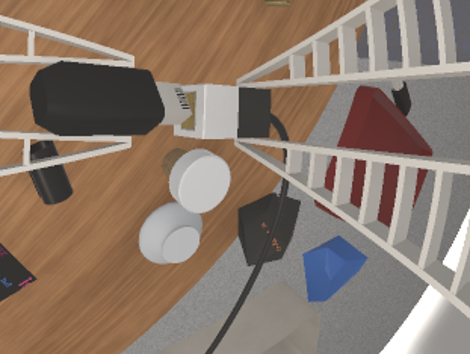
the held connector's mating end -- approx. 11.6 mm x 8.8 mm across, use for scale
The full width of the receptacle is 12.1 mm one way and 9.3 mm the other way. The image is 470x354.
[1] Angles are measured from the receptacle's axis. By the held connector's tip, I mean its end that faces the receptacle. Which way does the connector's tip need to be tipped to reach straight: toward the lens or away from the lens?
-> Toward the lens, by 7°.
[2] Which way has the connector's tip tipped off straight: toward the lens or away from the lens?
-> Away from the lens, by 7°.
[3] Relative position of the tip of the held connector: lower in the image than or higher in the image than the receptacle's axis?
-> Higher
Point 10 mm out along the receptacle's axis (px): (164, 110)
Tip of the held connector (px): (180, 104)
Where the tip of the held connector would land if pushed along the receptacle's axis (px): (188, 104)
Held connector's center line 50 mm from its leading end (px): (41, 97)
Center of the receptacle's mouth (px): (188, 110)
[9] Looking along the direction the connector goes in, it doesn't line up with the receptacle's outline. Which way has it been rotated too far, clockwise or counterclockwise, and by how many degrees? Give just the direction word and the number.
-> counterclockwise 32
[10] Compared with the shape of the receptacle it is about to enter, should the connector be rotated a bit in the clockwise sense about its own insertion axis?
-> Yes
